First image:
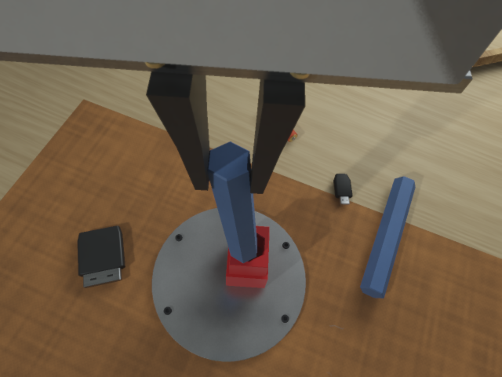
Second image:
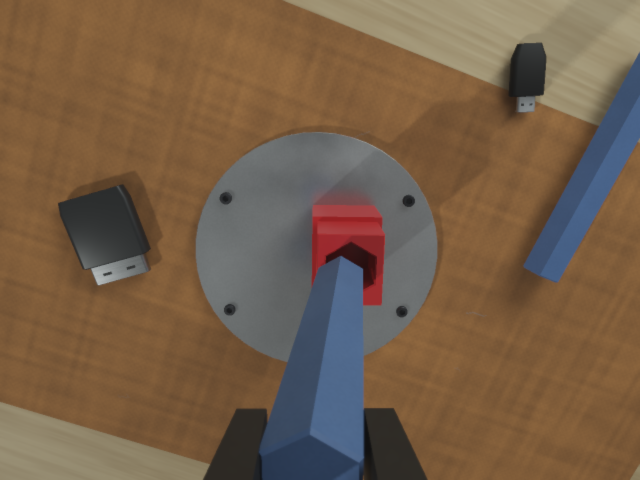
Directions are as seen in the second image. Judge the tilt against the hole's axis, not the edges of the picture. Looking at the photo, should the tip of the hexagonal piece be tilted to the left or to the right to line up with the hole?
To the left.
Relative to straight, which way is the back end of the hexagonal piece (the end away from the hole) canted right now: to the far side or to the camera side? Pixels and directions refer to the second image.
Camera side
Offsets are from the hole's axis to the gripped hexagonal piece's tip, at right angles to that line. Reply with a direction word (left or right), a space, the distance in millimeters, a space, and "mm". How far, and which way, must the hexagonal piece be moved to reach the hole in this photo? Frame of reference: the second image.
right 4.2 mm
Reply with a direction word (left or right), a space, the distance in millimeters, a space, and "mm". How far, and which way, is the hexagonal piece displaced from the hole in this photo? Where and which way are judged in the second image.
left 4.2 mm
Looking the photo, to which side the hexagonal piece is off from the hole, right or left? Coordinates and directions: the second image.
Left
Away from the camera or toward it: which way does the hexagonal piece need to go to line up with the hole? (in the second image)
toward
